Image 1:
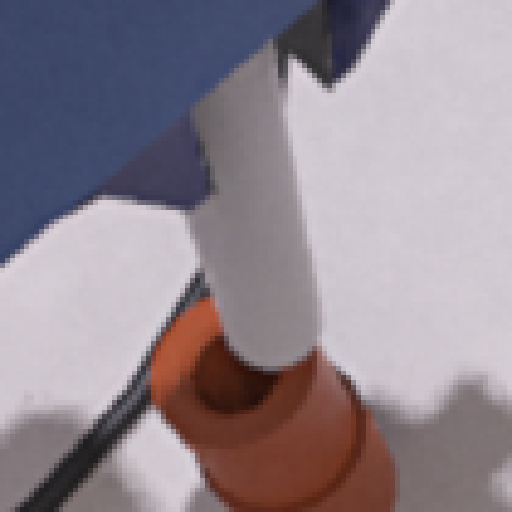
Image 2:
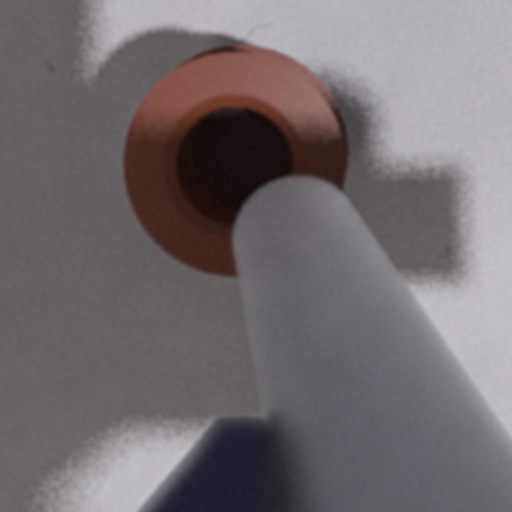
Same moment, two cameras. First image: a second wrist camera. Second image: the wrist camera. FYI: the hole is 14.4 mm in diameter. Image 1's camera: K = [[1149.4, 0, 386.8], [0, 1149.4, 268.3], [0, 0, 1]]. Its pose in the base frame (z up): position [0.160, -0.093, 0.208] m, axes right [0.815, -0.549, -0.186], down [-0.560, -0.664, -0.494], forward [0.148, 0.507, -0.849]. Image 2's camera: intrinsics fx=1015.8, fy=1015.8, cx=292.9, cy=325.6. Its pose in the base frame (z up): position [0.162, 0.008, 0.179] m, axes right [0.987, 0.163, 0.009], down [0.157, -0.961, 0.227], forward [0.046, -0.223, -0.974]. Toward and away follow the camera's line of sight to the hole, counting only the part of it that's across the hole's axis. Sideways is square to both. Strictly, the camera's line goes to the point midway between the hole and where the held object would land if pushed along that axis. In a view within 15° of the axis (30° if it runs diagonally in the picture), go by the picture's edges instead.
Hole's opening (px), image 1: (233, 366)
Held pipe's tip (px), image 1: (274, 322)
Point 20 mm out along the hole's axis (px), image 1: (189, 304)
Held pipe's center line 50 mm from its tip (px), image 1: (215, 108)
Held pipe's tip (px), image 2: (297, 239)
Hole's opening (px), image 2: (234, 167)
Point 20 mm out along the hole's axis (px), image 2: (225, 182)
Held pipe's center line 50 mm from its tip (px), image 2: (382, 448)
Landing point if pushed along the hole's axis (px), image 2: (296, 224)
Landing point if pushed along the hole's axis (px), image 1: (297, 360)

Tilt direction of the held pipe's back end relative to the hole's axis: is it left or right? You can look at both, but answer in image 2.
Right

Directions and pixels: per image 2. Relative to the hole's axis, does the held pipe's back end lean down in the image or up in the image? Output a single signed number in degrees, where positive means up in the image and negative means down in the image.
-7

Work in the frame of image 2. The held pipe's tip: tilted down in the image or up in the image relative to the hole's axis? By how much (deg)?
Up, 7 degrees

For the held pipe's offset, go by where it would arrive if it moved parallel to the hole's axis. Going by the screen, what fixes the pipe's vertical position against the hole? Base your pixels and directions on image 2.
Bring it higher

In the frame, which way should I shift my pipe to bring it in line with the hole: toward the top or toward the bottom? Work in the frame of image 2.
top

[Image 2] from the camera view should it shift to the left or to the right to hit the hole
to the left

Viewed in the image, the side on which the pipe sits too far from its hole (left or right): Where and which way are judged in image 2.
Right

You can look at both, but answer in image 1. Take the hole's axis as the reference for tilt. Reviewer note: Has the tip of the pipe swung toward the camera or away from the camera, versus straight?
The tip has swung 6° away from the camera.

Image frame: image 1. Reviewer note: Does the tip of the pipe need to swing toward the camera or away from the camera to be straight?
The tip needs to swing 6° toward the camera.
